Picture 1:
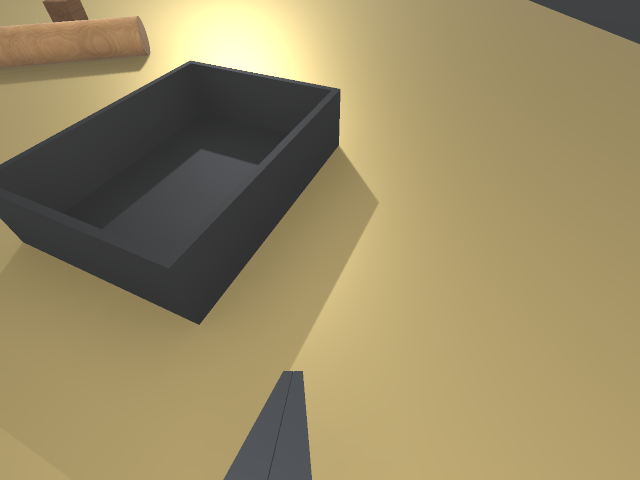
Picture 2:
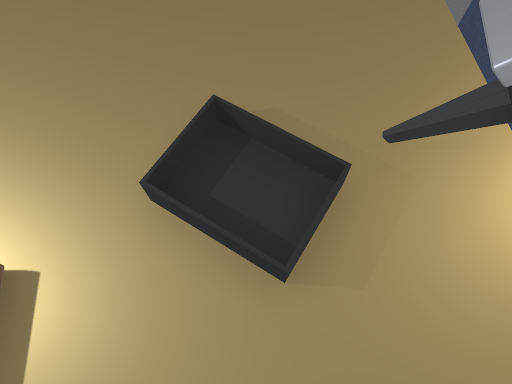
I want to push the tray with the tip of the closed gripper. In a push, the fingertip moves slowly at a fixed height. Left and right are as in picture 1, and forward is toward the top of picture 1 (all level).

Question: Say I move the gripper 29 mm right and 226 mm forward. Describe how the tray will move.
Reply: It slides along with almost no turn.

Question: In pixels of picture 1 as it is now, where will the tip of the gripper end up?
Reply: (347, 78)

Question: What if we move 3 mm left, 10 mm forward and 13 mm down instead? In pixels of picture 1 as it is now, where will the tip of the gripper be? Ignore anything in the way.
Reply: (290, 374)

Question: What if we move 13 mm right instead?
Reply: (335, 390)

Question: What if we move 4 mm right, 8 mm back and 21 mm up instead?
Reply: (301, 391)

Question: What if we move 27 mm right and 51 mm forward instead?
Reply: (365, 260)
